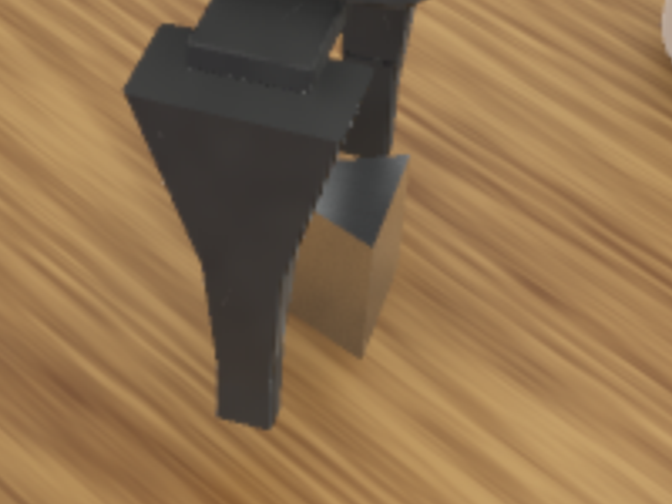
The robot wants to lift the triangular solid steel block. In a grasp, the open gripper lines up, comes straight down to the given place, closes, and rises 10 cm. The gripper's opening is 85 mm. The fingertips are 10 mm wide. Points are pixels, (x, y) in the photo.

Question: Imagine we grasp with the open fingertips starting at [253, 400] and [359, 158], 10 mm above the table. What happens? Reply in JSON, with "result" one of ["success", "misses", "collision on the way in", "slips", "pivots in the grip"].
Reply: {"result": "success"}
